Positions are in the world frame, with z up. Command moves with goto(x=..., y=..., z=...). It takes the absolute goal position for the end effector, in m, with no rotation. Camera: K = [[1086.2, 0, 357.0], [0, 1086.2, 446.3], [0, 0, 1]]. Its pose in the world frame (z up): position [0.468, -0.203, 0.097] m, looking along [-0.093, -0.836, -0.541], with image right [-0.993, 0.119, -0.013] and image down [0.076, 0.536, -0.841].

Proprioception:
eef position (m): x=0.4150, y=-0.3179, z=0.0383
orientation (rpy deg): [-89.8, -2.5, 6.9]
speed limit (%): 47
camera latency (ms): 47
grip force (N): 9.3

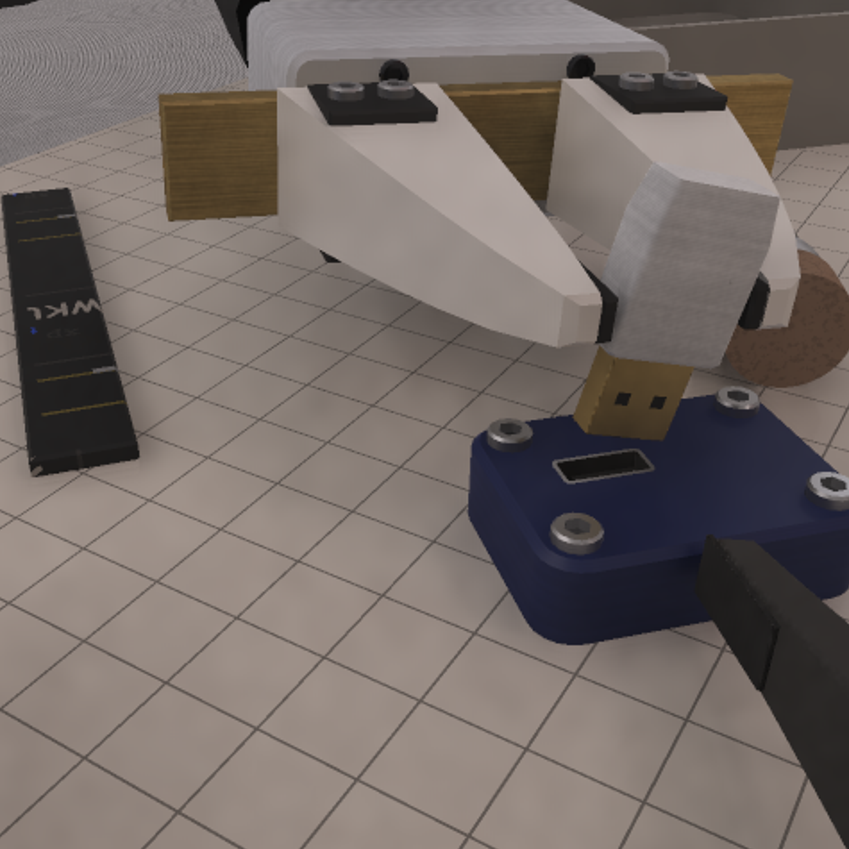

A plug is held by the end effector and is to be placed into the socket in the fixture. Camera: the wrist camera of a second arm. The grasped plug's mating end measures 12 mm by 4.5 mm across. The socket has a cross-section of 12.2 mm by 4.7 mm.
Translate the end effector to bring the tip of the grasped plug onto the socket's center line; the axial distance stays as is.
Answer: goto(x=0.4155, y=-0.3201, z=0.0383)

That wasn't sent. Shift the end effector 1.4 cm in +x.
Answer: goto(x=0.4290, y=-0.3179, z=0.0383)
